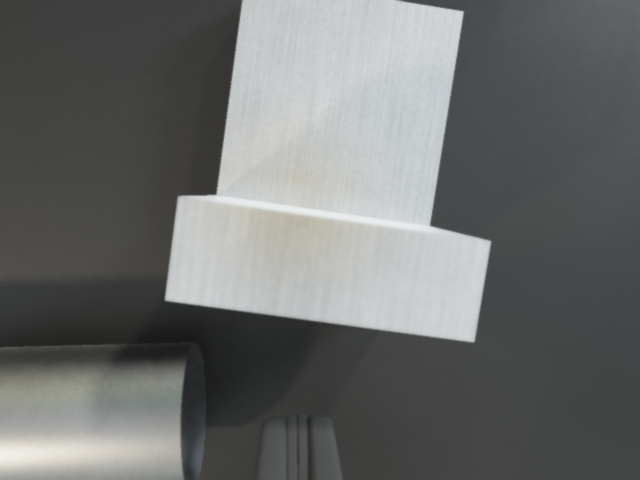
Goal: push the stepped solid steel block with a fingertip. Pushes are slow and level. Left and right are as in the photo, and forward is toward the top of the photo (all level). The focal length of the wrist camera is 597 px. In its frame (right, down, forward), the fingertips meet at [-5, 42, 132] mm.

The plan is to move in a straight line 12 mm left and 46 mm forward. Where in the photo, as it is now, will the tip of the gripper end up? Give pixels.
[239, 221]

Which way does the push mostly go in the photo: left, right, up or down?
up

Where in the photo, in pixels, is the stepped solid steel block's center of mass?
[328, 183]

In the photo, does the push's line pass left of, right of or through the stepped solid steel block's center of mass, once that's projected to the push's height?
Left of it

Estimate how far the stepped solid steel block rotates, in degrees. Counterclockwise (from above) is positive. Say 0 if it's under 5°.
-20

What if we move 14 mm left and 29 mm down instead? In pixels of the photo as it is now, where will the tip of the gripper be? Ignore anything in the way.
[245, 386]
